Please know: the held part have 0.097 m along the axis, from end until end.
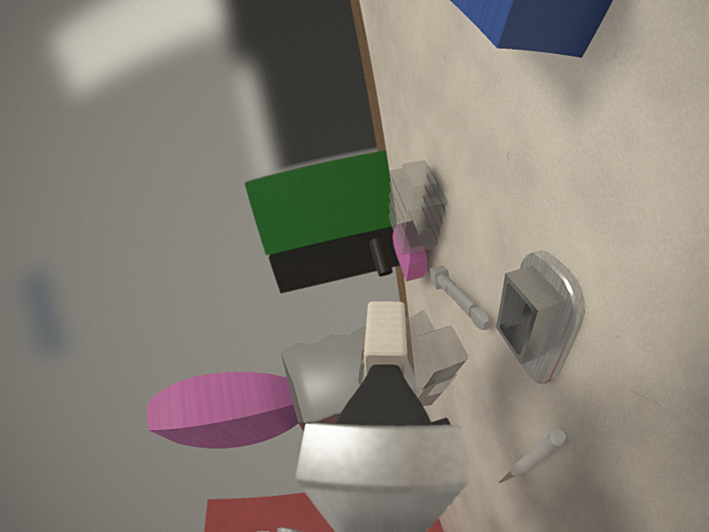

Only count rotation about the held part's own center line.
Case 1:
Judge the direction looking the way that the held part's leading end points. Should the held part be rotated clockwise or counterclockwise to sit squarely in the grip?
counterclockwise
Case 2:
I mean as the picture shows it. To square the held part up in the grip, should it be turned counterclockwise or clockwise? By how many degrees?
counterclockwise, 16°
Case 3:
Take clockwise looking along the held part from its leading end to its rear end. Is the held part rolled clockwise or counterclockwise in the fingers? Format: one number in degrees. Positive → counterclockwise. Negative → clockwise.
16
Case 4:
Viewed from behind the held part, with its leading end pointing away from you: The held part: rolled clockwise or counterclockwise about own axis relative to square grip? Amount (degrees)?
clockwise, 16°
